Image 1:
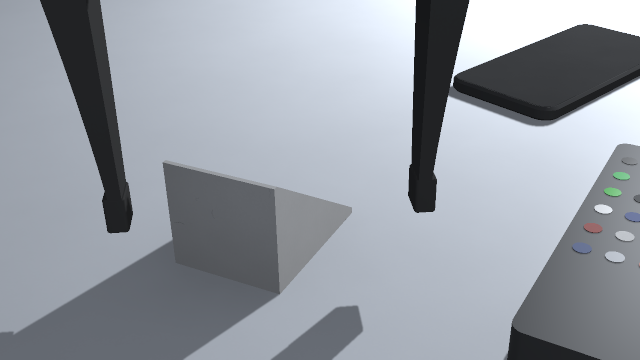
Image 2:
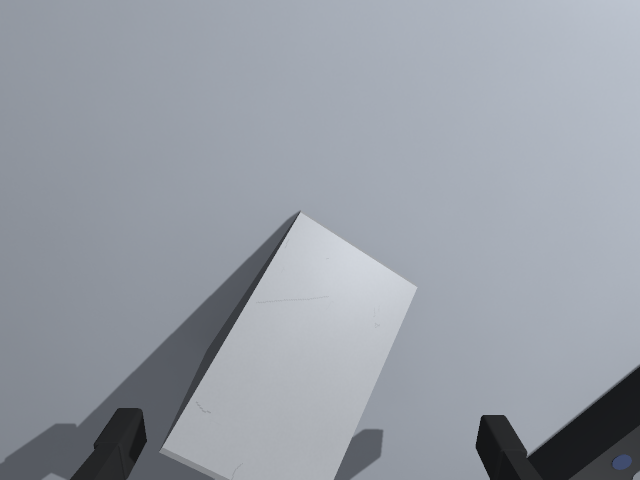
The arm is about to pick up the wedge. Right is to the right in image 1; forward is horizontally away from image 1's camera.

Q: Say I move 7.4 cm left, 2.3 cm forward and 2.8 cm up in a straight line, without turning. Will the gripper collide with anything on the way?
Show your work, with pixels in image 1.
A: Path of the gripper's tip: [273, 213] to [84, 123]
Height above the table: 2.7 cm to 5.5 cm
Nothing is in the way.
Answer: No.
